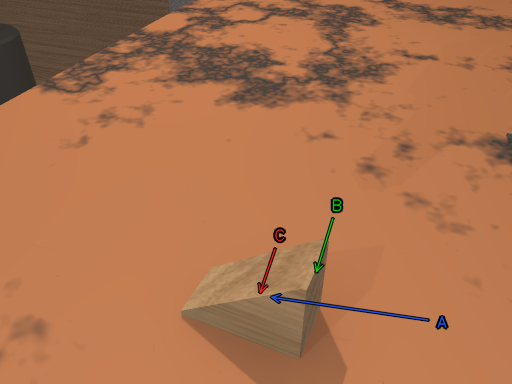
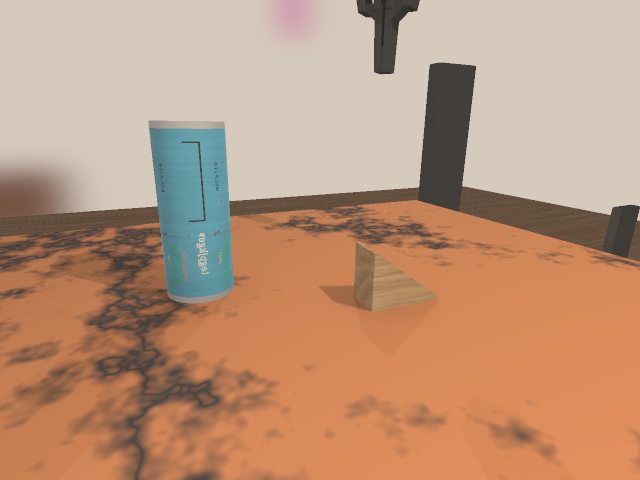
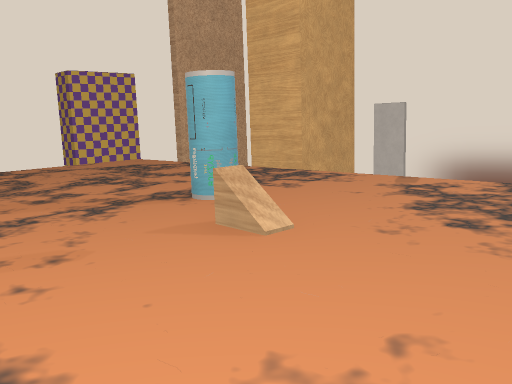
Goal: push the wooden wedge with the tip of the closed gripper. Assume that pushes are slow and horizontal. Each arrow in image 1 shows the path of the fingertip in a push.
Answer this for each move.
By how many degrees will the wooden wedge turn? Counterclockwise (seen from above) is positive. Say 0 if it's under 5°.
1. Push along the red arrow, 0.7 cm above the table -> 24
